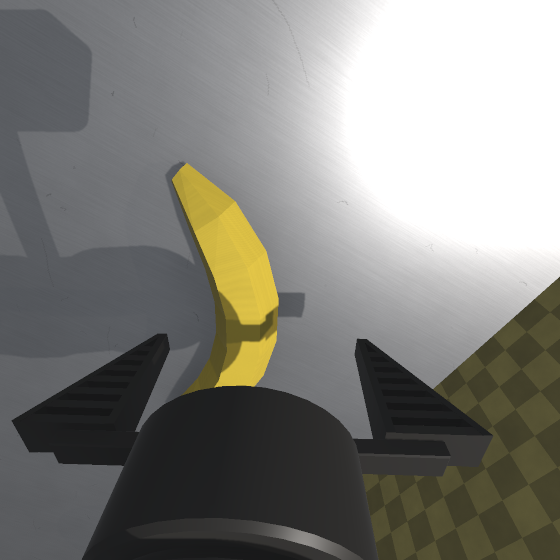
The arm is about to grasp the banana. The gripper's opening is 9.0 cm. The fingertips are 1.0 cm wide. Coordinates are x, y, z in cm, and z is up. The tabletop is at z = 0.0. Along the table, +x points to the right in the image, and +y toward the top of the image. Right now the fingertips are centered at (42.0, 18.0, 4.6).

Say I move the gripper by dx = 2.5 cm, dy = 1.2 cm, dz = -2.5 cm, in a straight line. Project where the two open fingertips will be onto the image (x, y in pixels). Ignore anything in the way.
(225, 294) and (397, 298)

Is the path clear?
No.

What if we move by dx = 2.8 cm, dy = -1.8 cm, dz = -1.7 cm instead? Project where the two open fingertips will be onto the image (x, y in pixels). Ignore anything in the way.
(233, 349) and (397, 353)
